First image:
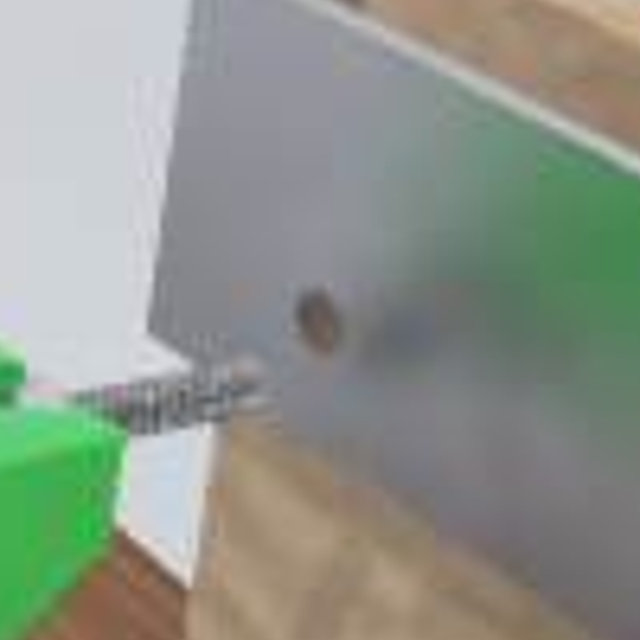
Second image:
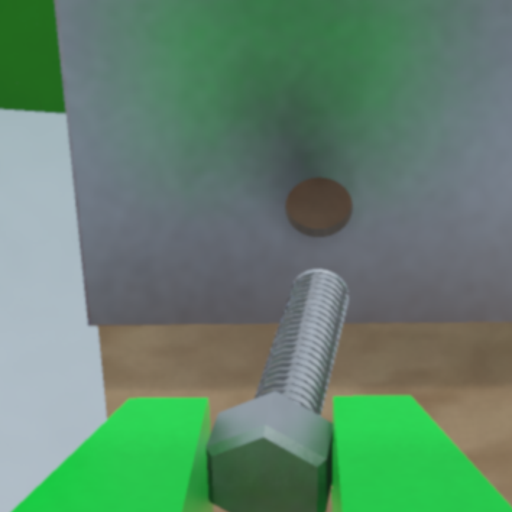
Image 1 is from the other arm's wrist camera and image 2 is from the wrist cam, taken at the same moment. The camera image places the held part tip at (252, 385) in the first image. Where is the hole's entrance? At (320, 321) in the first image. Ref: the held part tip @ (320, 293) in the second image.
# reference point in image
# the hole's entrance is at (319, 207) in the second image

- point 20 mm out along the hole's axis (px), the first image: (144, 381)
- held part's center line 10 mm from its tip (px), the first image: (153, 405)
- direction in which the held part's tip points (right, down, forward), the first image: [0.93, -0.16, 0.33]
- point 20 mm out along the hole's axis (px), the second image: (323, 337)
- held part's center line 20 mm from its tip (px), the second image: (275, 448)
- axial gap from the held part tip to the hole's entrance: 7.1 mm
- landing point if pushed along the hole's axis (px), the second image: (319, 250)
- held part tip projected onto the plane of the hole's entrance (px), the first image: (313, 363)
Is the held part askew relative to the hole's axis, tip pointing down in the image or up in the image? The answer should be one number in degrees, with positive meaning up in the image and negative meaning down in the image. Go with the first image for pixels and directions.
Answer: -7
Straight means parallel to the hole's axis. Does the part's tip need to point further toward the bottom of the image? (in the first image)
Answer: No
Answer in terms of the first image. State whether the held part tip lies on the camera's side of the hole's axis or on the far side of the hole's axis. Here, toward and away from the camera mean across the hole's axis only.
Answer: far side
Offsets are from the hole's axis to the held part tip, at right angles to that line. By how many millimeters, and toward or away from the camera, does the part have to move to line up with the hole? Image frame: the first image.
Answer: 2.8 mm toward the camera.
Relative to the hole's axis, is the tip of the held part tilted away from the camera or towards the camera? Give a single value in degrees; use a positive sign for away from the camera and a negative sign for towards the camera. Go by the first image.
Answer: -7
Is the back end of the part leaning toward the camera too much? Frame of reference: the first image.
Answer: No
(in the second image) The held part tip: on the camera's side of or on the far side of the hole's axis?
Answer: far side
